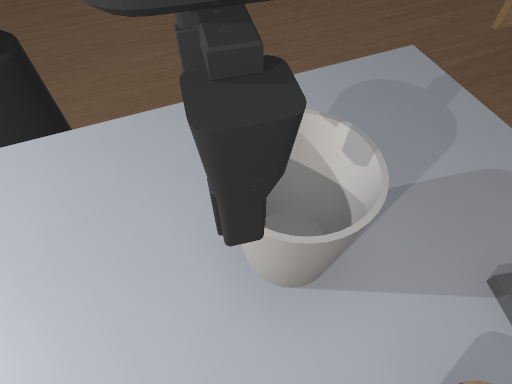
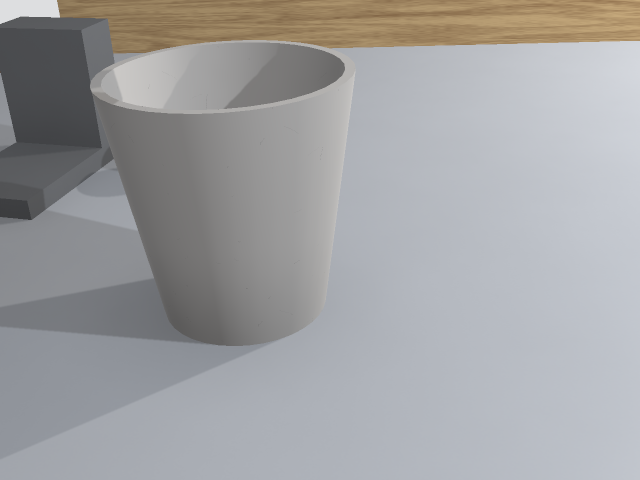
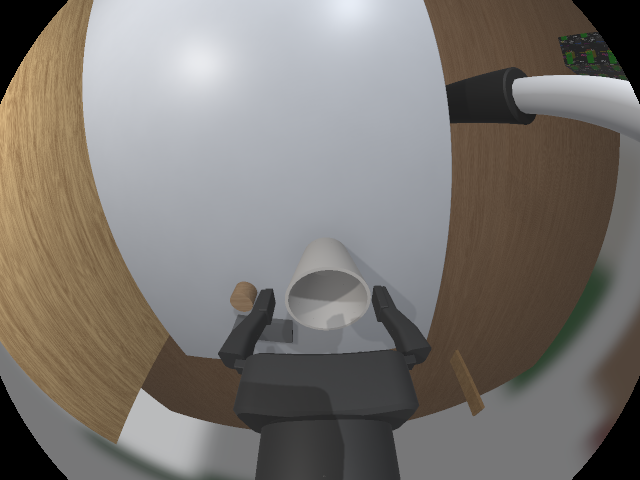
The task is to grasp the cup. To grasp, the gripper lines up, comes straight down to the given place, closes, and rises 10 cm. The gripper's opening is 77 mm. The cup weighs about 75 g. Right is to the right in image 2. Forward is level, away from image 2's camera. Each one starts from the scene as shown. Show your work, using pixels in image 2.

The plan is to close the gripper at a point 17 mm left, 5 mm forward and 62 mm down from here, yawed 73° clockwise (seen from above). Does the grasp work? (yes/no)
Open fingertips: (188, 150) and (406, 134)
Their height above the table: 63 mm
Way in: clear.
The fingers overlap it by 26 mm from their tips.
Width at the pads: 6 mm
Once gripped, the pads press on it about 15° from head-on.
Weight: about 75 g
Center of mass: (236, 201), 40 mm horizontally from the middle of where it's gripped
The pads can hold that.
Answer: yes

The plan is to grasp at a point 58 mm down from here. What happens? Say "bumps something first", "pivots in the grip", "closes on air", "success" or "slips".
Open fingertips: (327, 178) and (362, 100)
Their height above the table: 67 mm
Way in: clear.
The fingers overlap it by 23 mm from their tips.
They meet a corner or a slope.
That's too steep for friction to hold.
Answer: slips

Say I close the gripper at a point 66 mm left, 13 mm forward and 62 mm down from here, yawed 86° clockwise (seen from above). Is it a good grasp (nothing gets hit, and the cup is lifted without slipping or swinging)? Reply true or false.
Open fingertips: (61, 138) and (267, 139)
Their height above the table: 63 mm
Way in: clear.
The fingers overlap it by 26 mm from their tips.
Width at the pads: 8 mm
Once gripped, the pads press on it about 15° from head-on.
Weight: about 75 g
Center of mass: (236, 201), 40 mm horizontally from the middle of where it's gripped
The pads can hold that.
Answer: true
